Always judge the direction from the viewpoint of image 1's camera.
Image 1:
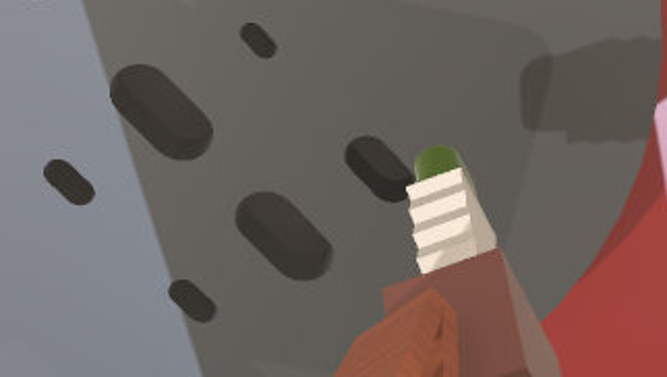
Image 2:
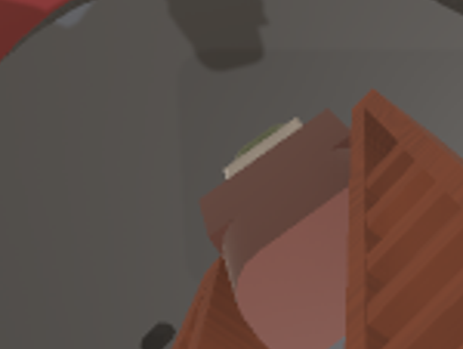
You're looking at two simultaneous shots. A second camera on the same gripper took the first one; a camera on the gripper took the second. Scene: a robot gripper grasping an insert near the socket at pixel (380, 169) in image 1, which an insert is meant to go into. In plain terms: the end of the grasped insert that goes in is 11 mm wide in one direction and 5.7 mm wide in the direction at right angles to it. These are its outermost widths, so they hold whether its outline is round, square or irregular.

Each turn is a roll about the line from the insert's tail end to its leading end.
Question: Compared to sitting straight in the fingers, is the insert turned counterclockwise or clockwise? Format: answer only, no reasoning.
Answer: clockwise

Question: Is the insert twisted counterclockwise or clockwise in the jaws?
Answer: clockwise
